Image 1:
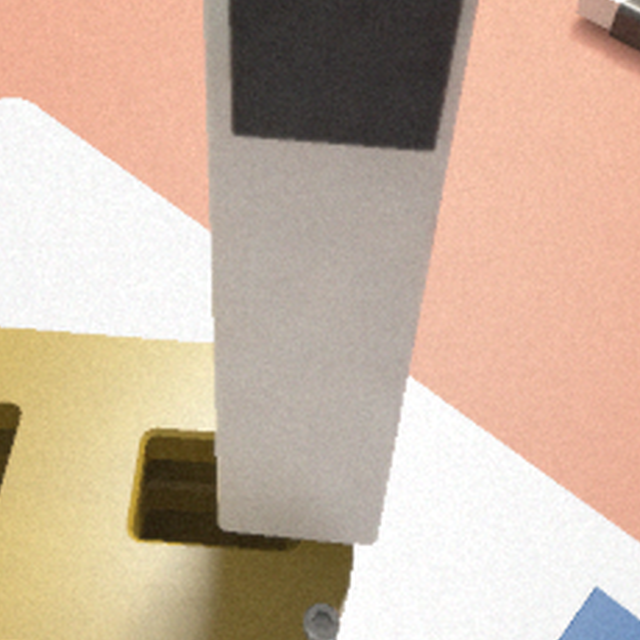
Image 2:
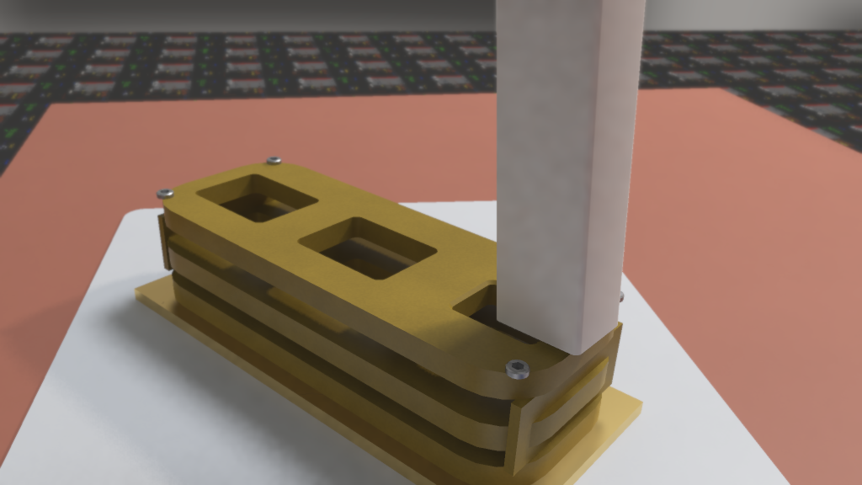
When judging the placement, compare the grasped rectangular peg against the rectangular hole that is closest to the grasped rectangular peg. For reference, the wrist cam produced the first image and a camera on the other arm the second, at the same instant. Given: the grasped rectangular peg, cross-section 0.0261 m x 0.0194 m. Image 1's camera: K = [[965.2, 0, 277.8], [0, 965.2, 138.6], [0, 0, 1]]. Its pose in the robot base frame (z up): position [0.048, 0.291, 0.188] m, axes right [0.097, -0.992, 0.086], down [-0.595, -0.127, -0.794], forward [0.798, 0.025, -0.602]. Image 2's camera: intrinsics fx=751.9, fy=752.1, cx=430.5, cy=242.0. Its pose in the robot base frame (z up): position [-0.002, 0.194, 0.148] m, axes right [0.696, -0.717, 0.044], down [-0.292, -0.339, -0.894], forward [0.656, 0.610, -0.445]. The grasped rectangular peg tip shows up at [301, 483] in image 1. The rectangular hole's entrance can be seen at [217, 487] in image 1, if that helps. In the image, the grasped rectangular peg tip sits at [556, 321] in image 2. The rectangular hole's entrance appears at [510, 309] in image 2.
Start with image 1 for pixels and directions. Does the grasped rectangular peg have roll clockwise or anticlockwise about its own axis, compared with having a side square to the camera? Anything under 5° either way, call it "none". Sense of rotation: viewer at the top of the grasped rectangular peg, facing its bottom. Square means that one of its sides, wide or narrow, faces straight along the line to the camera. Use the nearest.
none
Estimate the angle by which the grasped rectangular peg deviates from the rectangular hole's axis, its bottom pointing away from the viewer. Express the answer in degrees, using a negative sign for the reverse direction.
+3.6
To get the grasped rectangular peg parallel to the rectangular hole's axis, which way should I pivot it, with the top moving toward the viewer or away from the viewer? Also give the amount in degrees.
3.6° away
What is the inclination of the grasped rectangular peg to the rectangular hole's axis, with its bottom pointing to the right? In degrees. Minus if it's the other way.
+3.2
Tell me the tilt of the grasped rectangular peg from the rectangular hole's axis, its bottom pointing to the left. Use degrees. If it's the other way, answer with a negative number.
-3.2
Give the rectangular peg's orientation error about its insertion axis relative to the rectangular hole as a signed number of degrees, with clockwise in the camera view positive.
3.8°
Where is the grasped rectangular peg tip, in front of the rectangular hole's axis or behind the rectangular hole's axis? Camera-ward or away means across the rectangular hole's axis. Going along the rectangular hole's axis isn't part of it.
behind
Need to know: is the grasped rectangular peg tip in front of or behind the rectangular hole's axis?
behind
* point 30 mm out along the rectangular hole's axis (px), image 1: [227, 372]
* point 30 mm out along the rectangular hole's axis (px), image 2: [520, 208]
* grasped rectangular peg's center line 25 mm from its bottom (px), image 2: [560, 235]
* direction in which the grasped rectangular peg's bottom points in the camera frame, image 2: [0.04, 0.89, 0.45]
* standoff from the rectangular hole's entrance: 2.4 mm
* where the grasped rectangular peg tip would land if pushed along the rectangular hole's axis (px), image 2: [555, 328]
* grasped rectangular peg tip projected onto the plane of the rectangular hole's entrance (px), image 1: [300, 491]
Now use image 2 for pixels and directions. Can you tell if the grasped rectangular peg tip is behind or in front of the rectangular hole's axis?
in front
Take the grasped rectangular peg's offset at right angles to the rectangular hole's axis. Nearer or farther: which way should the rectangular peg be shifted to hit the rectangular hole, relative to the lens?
Farther
